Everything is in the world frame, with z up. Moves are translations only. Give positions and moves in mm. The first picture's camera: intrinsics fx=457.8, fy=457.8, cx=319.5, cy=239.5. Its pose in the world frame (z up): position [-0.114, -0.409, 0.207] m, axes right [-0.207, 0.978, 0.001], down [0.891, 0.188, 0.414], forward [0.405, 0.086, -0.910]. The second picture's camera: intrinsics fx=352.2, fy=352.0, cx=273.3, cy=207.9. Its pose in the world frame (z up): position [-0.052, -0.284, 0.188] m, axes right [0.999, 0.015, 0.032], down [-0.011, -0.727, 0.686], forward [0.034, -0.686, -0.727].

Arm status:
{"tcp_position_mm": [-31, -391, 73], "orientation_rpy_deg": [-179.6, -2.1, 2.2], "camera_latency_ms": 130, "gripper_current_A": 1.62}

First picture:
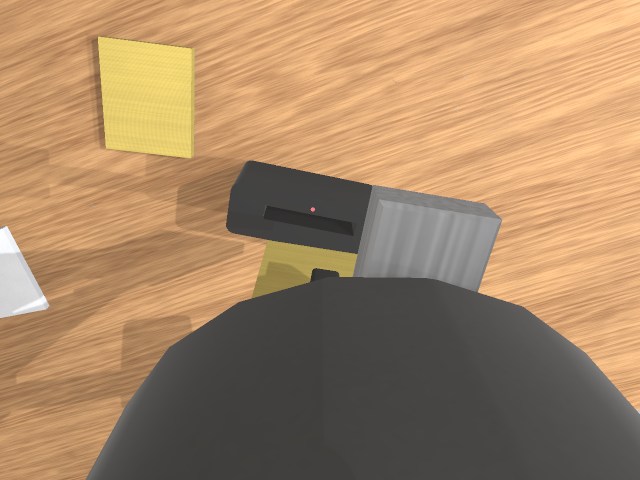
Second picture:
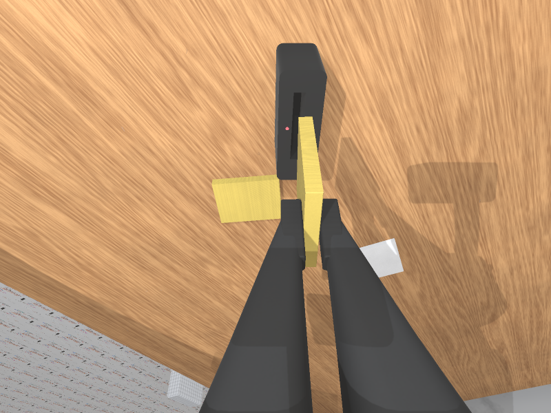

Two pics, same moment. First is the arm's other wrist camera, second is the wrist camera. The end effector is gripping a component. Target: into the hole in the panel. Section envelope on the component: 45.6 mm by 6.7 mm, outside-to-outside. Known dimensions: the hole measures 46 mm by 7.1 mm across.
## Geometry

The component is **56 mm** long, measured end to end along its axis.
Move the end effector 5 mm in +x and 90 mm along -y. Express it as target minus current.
[5, -90, 0]

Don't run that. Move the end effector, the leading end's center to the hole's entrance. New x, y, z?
[-31, -396, 37]

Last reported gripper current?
1.62 A
